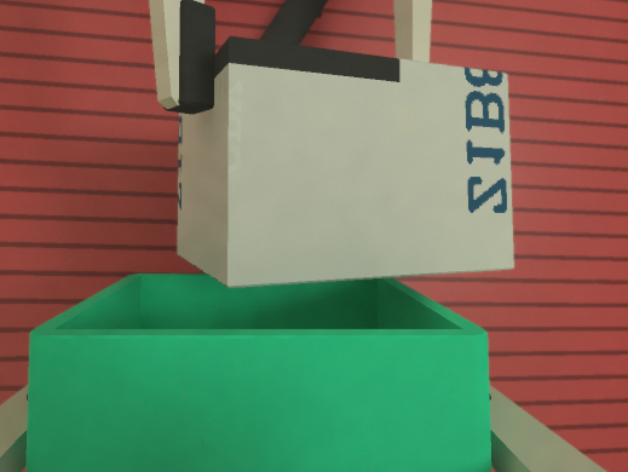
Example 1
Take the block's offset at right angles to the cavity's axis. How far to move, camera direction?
11.0 mm toward the camera.

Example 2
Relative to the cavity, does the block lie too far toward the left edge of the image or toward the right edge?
It lies too far toward the right edge.
